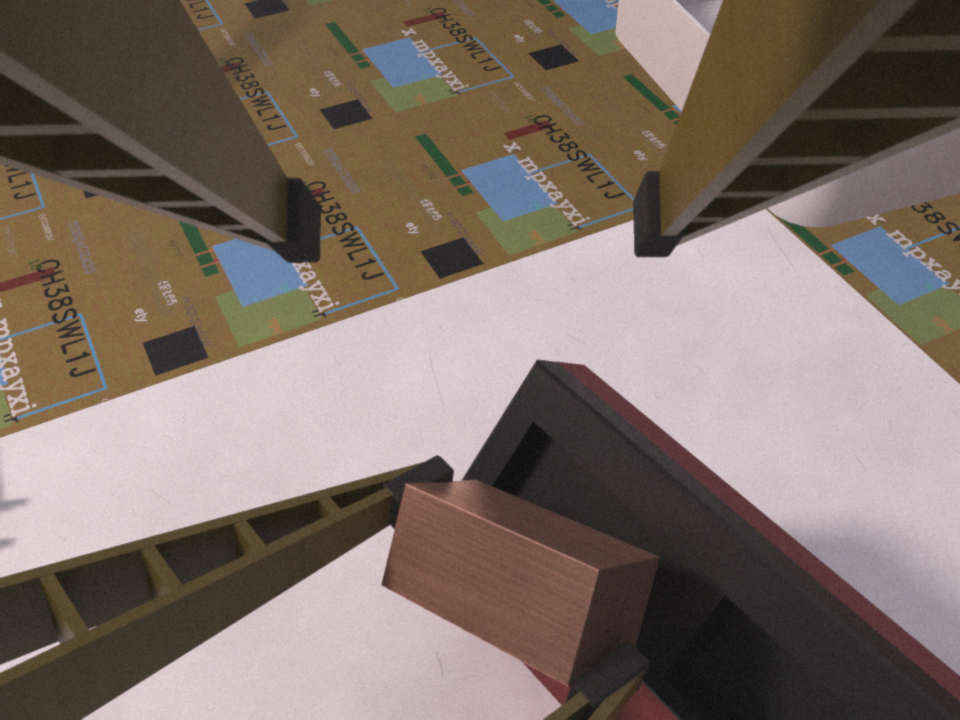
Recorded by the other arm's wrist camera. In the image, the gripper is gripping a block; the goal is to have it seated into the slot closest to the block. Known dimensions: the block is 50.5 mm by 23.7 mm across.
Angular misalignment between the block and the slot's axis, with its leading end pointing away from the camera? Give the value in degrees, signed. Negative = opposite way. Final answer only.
0

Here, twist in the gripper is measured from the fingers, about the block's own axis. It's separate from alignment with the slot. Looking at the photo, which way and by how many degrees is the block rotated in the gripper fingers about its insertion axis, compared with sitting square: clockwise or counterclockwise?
counterclockwise, 20°

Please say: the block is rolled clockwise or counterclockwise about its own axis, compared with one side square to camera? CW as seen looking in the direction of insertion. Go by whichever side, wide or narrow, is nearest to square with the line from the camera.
clockwise

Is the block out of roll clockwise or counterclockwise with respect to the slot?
counterclockwise
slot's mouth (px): [578, 527]
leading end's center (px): [549, 565]
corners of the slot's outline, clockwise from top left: [533, 421], [686, 560], [627, 641], [484, 498]
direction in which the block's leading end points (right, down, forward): [0.59, 0.07, 0.81]
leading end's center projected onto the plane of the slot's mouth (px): [582, 558]
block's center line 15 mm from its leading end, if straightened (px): [512, 572]
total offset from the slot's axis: 7.6 mm
